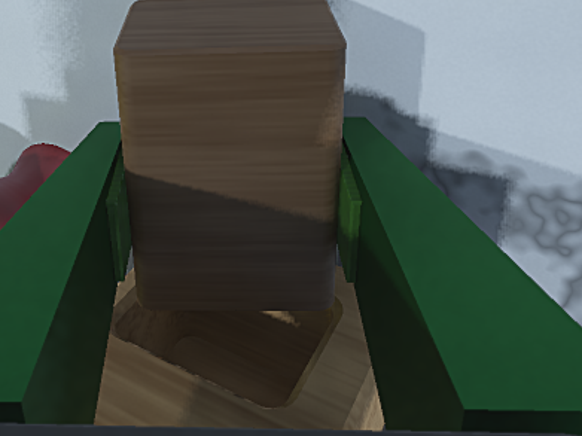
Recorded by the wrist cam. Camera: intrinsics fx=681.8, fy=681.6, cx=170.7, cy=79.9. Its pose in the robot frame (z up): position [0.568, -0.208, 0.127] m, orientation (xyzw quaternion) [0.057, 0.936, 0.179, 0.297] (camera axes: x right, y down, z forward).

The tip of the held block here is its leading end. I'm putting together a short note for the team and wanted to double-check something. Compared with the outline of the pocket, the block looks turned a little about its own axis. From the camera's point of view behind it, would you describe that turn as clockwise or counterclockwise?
Counterclockwise

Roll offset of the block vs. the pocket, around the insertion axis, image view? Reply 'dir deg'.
ccw 29

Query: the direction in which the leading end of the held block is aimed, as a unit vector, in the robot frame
[0.18, 0.98, 0.00]
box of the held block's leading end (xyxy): [139, 221, 331, 311]
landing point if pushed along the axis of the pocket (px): (232, 298)

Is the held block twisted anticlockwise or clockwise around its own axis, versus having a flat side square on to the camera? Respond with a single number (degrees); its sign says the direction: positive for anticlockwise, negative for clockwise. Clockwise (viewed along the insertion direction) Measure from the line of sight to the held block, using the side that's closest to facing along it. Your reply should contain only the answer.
0
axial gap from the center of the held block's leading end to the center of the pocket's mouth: 10 mm

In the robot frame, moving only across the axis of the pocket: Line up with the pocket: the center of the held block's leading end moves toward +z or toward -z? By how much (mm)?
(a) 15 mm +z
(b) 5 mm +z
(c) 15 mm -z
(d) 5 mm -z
b
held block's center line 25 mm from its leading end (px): (231, 166)

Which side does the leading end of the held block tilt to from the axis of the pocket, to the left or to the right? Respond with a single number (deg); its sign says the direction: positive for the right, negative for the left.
+2

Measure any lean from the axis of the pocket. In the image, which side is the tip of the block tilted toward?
Right
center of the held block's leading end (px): (233, 262)

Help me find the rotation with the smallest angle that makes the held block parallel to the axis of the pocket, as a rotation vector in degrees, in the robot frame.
[0, 0, -2]
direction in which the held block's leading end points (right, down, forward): [0.06, 0.92, 0.40]

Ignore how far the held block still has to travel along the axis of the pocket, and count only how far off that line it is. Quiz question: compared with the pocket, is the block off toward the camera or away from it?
Away from it

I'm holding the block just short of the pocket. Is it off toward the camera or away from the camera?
It's off away from the camera.
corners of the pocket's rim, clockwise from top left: (184, 243), (339, 302), (279, 407), (107, 324)
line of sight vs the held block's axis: 51°
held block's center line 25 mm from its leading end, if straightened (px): (234, 168)
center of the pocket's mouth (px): (224, 313)
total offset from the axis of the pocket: 5 mm
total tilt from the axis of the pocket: 2°
